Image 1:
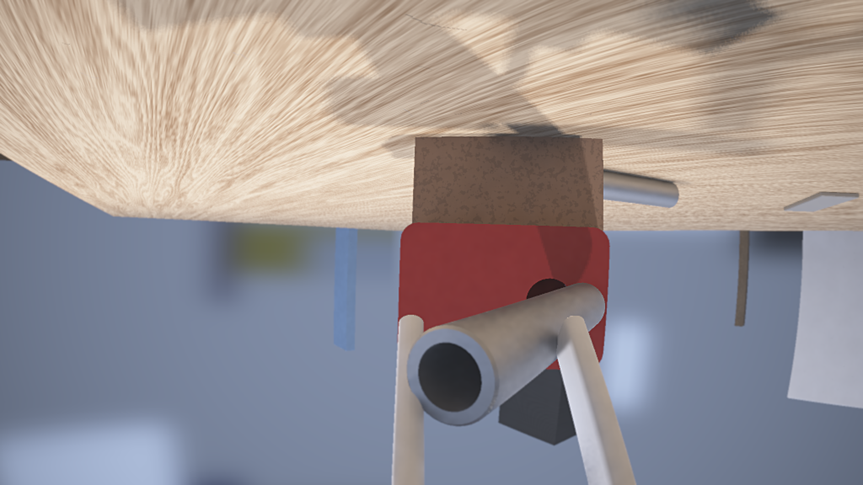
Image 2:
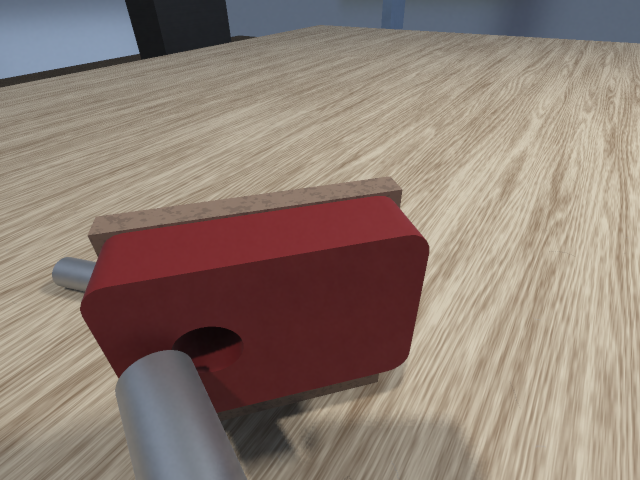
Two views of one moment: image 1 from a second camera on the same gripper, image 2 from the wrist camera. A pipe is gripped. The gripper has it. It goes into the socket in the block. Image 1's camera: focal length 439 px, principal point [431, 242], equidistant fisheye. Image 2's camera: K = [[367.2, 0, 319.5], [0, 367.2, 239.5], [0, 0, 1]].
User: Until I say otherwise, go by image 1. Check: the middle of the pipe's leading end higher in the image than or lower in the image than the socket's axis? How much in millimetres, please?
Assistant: 0.9 mm lower

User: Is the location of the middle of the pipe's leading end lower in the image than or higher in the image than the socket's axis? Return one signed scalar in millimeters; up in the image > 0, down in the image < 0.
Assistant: -0.9

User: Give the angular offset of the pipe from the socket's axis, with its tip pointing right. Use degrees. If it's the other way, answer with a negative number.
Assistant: +20

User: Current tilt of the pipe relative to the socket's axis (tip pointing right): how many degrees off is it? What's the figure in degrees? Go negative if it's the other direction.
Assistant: +20

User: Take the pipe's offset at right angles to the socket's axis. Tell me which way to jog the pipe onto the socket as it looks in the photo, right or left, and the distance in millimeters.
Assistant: Left, 11.3 millimeters

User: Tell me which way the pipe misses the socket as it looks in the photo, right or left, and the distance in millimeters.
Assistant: Right, 11.3 millimeters

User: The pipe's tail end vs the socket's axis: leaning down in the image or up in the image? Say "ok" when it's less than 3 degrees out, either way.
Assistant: ok

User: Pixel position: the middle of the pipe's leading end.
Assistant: [582, 306]

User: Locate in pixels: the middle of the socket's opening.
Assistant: [549, 301]

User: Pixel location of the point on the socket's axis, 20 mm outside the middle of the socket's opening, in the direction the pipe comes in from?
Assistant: [552, 309]

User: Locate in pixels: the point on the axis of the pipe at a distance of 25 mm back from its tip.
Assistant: [564, 316]

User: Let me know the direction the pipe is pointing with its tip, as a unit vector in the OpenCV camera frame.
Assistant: [0.53, 0.01, 0.85]

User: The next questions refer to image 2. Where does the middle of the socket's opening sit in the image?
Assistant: [208, 350]

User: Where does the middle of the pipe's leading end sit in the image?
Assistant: [156, 379]

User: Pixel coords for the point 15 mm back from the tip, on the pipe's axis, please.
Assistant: [175, 434]

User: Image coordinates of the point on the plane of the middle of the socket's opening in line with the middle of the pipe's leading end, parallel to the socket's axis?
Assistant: [158, 359]

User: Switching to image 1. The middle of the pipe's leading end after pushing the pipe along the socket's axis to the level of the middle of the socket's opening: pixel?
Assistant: [580, 304]
